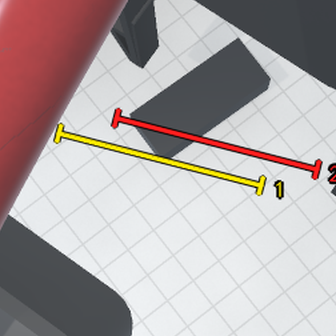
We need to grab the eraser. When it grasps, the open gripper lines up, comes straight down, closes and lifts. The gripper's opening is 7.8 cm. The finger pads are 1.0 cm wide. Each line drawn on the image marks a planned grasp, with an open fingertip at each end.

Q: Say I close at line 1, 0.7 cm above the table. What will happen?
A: It slips out as the fingers close.
